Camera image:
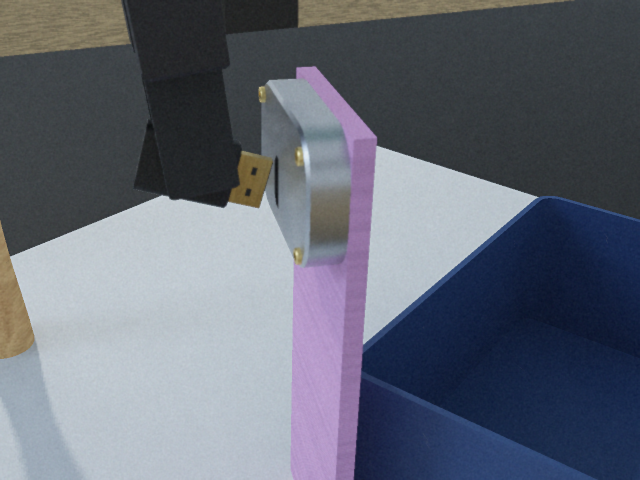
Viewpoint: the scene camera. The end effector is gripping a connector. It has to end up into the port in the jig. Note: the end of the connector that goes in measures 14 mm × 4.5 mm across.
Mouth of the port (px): [276, 180]
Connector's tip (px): [265, 182]
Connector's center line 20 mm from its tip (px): [192, 166]
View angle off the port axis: 79°
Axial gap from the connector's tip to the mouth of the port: 3.0 mm
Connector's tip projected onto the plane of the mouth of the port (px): [276, 181]
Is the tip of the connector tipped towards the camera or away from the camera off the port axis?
Away
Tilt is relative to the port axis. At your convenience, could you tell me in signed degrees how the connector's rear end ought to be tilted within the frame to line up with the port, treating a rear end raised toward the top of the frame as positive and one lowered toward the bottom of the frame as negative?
-17°
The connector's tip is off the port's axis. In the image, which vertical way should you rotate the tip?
Up
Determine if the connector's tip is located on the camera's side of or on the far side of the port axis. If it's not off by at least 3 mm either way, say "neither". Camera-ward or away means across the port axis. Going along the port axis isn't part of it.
neither
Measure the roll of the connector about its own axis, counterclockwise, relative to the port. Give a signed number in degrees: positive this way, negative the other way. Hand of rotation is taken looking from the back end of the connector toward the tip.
1
